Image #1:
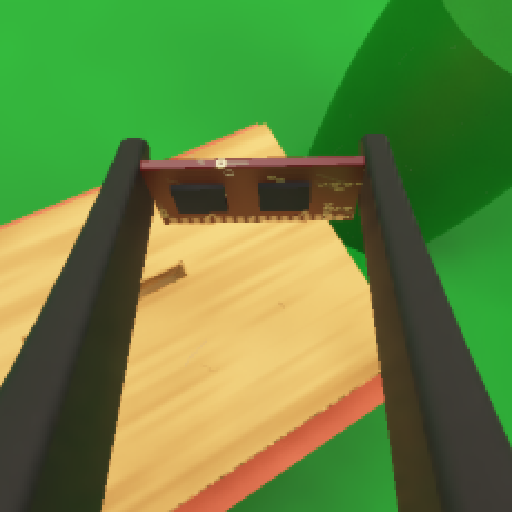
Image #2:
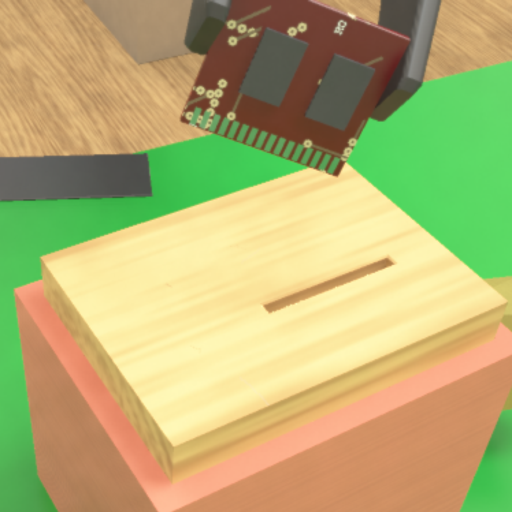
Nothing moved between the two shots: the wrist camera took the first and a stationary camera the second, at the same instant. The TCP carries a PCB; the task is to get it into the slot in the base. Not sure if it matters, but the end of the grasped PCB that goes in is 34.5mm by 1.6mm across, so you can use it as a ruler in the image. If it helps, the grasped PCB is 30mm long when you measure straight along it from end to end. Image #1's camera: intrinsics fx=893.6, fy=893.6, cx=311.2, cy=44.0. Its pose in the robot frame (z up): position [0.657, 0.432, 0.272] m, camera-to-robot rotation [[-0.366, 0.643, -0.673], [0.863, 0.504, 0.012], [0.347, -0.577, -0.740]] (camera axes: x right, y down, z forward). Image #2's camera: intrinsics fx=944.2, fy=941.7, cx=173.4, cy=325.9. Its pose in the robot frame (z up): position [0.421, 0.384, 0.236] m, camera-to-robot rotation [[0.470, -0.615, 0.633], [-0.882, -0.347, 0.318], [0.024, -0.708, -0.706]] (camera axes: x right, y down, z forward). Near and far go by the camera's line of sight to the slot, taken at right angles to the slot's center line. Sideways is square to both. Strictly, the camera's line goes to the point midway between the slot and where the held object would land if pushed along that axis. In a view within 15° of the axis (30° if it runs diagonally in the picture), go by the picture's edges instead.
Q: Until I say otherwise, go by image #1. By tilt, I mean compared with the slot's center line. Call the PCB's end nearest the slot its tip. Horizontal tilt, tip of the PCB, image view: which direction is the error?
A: Right

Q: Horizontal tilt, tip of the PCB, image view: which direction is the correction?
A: Left

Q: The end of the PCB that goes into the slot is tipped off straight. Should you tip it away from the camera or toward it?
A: toward

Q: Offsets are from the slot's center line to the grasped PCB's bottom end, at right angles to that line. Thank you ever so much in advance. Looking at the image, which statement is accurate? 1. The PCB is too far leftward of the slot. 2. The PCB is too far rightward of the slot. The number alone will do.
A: 2

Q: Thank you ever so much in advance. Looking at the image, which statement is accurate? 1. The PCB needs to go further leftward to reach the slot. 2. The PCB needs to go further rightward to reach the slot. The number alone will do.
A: 1

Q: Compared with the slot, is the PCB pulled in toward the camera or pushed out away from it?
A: Pushed out

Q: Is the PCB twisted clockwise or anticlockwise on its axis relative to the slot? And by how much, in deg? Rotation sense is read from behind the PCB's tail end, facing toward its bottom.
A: 30.7 deg clockwise

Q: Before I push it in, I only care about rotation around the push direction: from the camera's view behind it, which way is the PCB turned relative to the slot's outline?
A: Clockwise
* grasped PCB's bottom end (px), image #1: [258, 218]
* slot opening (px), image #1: [110, 304]
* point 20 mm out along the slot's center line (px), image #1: [129, 266]
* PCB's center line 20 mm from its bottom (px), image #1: [255, 183]
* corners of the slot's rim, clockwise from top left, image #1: [24, 338], [181, 263], [187, 274], [30, 351]
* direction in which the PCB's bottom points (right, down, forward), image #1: [-0.02, 0.45, 0.89]
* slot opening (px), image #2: [330, 283]
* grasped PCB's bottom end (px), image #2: [259, 148]
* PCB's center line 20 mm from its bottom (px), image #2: [302, 57]
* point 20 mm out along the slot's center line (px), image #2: [343, 214]
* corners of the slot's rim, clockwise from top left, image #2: [262, 304], [387, 255], [395, 263], [269, 312]
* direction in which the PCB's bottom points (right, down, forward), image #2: [-0.36, 0.76, 0.54]
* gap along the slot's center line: 38.6 mm
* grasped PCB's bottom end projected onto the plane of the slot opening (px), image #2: [244, 290]
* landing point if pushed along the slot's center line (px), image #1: [204, 295]

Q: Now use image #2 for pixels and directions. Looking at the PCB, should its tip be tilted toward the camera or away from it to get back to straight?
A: away

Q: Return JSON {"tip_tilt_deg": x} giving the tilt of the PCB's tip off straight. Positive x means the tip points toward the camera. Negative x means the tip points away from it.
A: {"tip_tilt_deg": 13.2}
